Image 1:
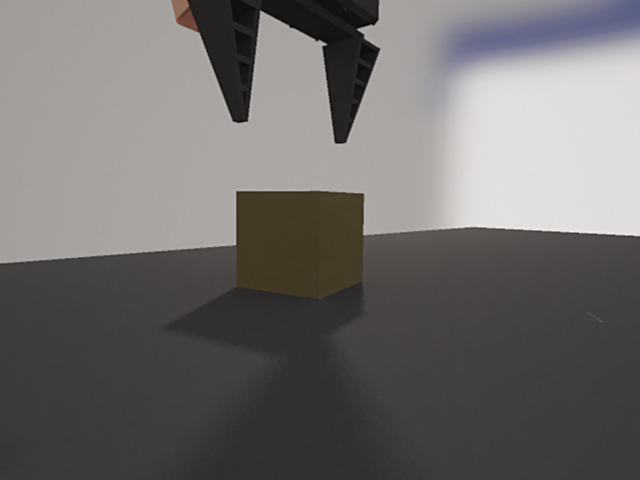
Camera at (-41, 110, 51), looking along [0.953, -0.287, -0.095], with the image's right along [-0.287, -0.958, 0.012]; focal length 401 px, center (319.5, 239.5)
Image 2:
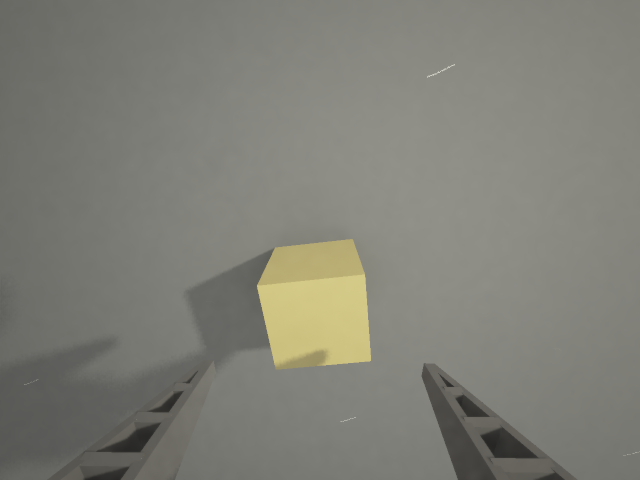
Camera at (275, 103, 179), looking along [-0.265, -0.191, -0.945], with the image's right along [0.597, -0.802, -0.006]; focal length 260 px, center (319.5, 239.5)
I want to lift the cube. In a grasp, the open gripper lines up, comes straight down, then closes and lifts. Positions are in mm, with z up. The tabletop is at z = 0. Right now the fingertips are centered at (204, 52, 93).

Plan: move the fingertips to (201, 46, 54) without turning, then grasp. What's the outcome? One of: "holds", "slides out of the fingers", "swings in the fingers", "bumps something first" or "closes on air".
holds

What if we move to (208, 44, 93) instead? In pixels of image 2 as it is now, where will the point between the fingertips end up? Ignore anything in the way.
(338, 371)

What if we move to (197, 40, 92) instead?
(331, 389)

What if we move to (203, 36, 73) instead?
(343, 354)

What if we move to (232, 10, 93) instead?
(436, 373)

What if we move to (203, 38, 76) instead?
(339, 356)

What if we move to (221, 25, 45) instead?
(372, 308)

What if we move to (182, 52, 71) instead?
(293, 363)
